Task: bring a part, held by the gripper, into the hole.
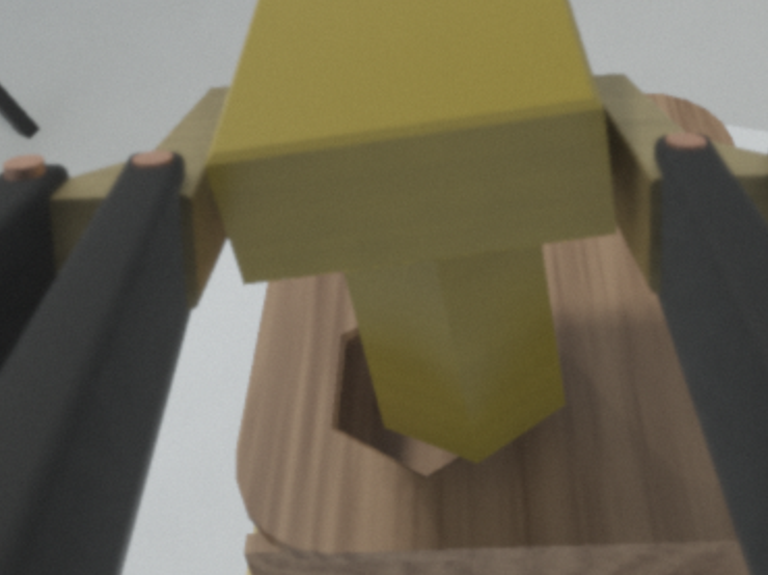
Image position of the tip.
[471, 373]
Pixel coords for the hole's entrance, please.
[426, 376]
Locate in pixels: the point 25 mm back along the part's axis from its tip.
[449, 264]
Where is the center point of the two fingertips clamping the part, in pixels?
[419, 123]
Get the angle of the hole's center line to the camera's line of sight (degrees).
36°
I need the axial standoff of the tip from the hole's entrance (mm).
4 mm
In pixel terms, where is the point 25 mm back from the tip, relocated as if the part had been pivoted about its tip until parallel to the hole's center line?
[463, 274]
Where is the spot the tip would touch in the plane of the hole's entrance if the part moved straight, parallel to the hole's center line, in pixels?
[472, 386]
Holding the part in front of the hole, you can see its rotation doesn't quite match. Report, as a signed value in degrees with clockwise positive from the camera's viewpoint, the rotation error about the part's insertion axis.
-2 degrees
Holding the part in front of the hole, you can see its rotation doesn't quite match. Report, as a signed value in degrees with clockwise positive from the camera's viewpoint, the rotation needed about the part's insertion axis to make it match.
+2 degrees
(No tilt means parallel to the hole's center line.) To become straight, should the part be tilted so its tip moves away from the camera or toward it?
It should be tilted so its tip moves away from the camera.
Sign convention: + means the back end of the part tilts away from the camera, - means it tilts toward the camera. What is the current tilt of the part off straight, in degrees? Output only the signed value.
+6
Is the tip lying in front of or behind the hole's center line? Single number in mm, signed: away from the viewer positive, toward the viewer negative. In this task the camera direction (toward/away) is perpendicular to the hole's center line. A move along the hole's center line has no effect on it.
-3
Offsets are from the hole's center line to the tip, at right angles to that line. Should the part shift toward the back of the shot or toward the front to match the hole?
Toward the back
